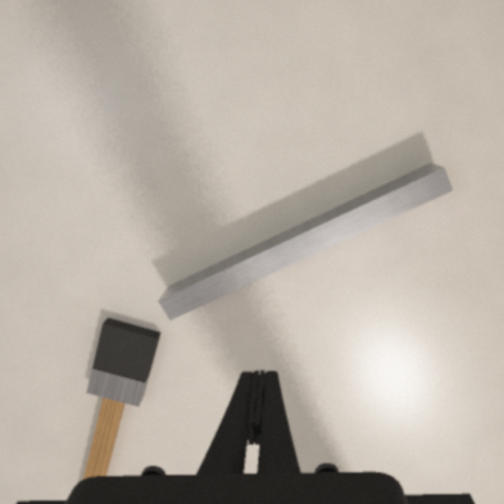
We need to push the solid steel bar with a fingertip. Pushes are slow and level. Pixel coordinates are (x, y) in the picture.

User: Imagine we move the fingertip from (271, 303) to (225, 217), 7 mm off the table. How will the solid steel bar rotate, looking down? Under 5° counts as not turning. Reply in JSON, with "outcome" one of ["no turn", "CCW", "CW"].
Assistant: {"outcome": "CW"}

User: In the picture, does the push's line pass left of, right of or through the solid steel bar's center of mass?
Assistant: Left of it

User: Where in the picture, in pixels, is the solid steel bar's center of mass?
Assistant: (300, 241)

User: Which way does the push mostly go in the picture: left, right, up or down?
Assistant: up
